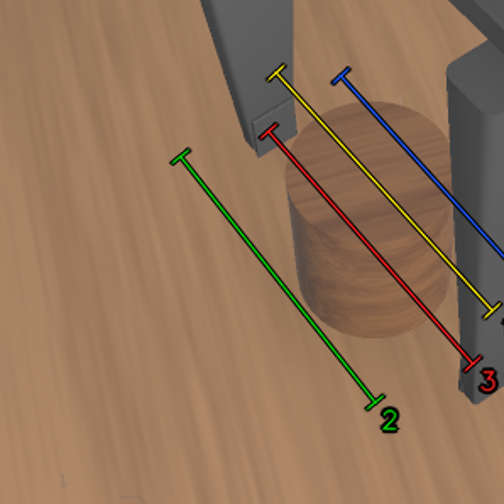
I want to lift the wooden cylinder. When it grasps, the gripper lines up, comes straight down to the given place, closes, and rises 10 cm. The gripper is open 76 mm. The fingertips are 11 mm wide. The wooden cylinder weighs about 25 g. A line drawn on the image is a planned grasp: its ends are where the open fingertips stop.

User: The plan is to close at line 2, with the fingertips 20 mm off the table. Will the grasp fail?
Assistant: Yes.
